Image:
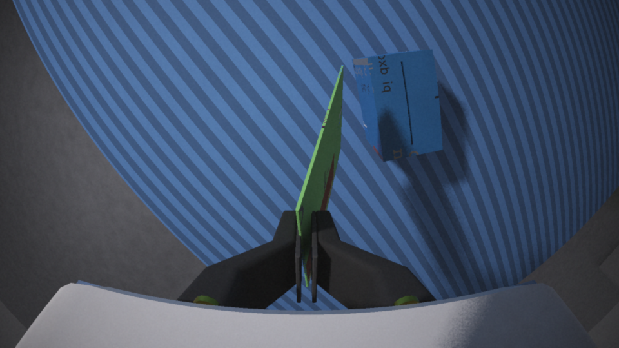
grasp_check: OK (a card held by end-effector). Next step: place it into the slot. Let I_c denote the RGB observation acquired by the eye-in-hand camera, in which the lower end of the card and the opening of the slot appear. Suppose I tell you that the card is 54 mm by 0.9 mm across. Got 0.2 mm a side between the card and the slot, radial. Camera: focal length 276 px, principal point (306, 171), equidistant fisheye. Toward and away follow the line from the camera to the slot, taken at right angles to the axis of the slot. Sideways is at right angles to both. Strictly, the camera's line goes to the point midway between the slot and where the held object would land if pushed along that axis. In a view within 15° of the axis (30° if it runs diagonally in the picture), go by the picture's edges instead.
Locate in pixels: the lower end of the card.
(341, 111)

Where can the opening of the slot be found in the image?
(408, 104)

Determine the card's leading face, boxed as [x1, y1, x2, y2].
[339, 67, 343, 147]

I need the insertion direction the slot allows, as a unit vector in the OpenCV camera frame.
[0.00, -0.38, 0.93]

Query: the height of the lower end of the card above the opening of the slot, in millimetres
18.7

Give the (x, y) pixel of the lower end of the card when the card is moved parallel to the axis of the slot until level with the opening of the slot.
(337, 105)

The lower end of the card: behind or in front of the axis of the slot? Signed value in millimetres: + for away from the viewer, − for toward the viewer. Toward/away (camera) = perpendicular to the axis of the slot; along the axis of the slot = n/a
-37.6

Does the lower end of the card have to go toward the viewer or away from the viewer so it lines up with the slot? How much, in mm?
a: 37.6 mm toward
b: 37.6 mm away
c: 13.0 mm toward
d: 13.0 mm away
b

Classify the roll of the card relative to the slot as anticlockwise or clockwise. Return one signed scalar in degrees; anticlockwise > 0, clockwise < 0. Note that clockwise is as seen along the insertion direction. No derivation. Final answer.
-13

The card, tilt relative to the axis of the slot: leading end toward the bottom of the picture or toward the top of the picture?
up

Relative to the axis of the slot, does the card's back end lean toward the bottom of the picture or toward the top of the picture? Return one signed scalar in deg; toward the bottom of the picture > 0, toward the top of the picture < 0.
27
